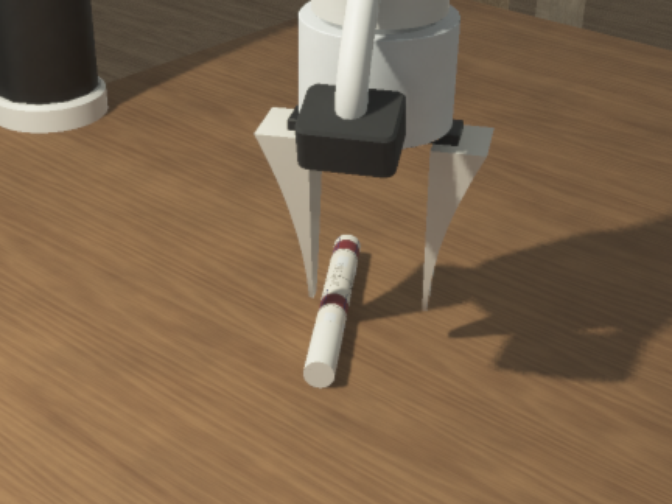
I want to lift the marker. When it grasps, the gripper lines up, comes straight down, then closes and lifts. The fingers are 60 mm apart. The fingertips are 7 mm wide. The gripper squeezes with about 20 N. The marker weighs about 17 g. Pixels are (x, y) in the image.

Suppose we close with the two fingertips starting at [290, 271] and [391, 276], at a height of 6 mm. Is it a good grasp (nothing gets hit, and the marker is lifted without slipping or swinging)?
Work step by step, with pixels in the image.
Way in: clear.
The fingers overlap it by 10 mm from their tips.
Width at the pads: 15 mm
Once gripped, the pads press on it head-on.
Weight: about 17 g
Center of mass: [334, 305], 40 mm horizontally from the middle of where it's gripped
The pads can hold that.
Answer: Yes.
